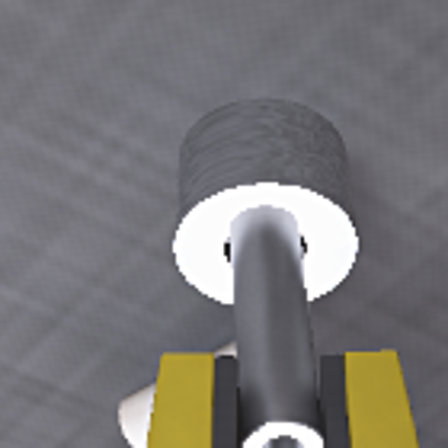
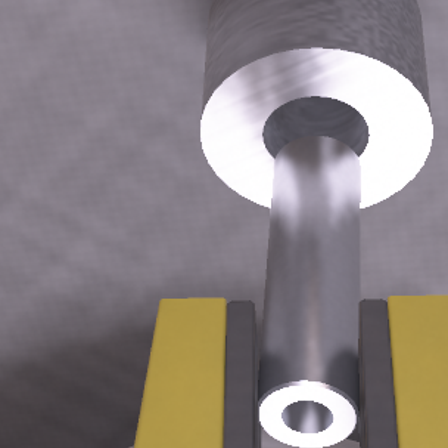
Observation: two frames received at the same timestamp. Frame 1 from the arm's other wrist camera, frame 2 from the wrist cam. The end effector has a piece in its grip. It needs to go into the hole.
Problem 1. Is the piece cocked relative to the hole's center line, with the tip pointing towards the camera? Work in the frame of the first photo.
yes
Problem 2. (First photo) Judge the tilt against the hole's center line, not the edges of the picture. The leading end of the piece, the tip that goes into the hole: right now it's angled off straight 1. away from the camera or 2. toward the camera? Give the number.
2
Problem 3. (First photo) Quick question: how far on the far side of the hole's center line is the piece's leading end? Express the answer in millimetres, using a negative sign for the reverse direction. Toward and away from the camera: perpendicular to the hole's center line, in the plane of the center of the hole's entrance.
-4.0
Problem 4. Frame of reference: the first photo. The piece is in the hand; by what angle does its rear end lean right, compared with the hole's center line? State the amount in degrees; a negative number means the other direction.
+2
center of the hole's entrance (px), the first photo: [265, 249]
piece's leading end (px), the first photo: [264, 228]
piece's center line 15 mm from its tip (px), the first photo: [272, 331]
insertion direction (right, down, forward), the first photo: [0.02, -0.65, 0.76]
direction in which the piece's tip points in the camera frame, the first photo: [-0.02, -0.68, 0.74]
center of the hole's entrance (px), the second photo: [315, 135]
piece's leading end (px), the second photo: [317, 168]
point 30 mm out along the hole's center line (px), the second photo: [320, 398]
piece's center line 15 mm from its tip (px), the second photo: [312, 284]
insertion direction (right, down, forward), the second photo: [0.05, -0.62, 0.78]
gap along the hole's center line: 0.4 mm
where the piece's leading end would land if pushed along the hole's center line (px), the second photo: [317, 165]
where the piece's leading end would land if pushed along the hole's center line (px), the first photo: [263, 226]
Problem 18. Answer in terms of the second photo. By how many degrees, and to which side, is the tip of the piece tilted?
2° to the right
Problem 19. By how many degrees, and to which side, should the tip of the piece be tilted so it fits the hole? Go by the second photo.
2° to the left
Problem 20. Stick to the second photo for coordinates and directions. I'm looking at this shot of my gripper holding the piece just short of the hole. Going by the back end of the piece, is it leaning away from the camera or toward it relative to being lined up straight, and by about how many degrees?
Toward the camera, 2°
